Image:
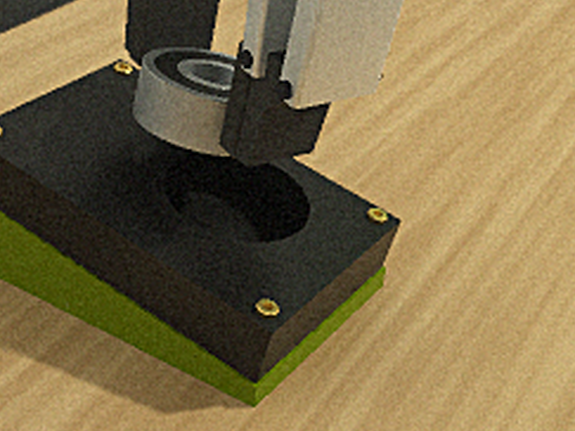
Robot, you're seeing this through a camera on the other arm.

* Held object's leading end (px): [205, 124]
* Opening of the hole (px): [237, 194]
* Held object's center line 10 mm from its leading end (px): [213, 91]
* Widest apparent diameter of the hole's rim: 149 px
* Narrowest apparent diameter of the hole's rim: 86 px
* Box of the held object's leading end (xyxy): [132, 94, 276, 156]
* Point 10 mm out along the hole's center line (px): [245, 165]
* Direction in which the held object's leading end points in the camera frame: [-0.21, 0.85, 0.48]
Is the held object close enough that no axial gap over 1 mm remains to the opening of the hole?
No
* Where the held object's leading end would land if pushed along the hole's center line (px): [196, 160]
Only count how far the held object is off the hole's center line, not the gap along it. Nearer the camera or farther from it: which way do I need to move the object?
Nearer the camera.
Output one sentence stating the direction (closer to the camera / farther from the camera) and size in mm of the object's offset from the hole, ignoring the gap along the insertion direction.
The object is 11.6 mm farther from the camera.
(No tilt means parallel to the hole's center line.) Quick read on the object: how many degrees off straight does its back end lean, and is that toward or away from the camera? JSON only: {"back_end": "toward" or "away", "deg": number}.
{"back_end": "away", "deg": 11}
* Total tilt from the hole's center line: 11°
